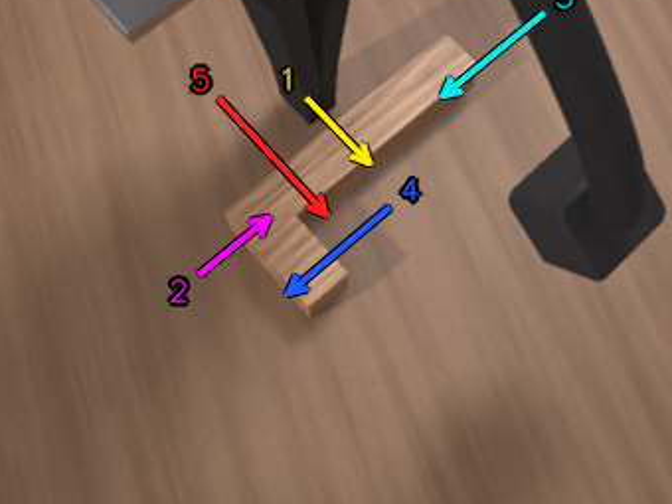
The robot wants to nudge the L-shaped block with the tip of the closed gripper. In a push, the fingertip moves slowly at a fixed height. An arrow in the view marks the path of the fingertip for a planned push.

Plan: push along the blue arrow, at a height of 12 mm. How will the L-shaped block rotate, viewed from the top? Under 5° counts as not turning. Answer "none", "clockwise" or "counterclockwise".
clockwise
